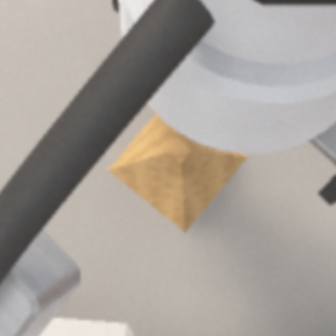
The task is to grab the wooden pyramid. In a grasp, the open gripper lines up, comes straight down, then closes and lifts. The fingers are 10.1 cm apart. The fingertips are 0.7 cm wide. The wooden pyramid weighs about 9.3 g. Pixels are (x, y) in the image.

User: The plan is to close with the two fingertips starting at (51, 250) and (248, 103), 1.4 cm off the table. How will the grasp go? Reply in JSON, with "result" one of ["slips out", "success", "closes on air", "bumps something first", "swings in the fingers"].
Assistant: {"result": "slips out"}
